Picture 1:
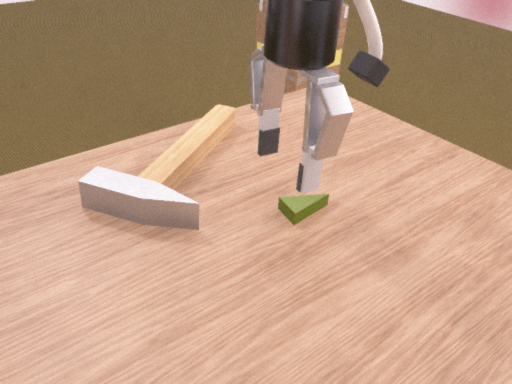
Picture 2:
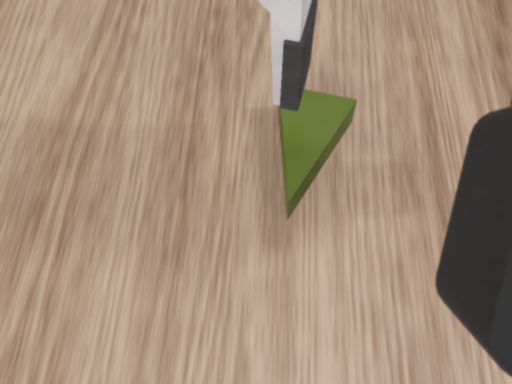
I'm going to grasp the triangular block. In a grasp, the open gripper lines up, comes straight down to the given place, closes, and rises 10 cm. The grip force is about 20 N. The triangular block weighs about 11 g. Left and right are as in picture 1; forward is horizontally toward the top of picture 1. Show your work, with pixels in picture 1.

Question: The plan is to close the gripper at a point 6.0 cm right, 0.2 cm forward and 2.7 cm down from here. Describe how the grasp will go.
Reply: Open fingertips: (320, 177) and (359, 210)
Their height above the table: 0.7 cm
Way in: clear.
Between the pads: nothing. They close 0.8 cm to the side of it.
Answer: The fingers miss it, and close on air.
